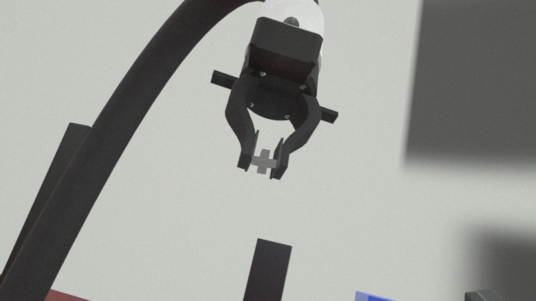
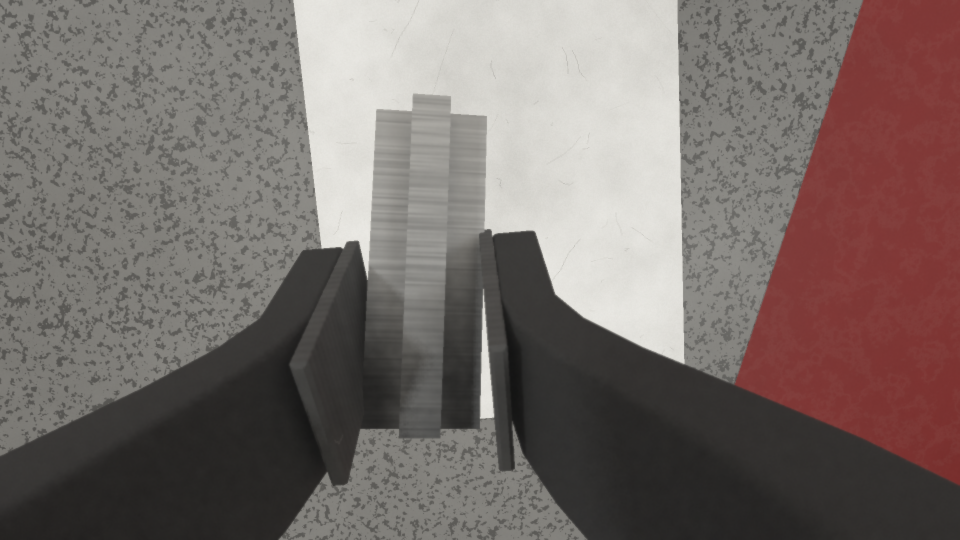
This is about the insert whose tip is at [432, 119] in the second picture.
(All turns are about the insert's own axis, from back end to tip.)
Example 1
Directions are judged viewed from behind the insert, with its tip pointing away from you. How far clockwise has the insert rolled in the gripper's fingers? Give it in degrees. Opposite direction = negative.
+6
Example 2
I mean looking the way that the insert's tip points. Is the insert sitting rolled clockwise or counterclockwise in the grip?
Clockwise
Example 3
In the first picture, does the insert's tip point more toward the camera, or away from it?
Toward
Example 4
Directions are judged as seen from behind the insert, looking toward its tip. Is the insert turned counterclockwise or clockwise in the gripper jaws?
Clockwise
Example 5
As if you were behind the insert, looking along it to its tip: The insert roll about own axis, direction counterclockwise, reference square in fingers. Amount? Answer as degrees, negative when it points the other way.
-6
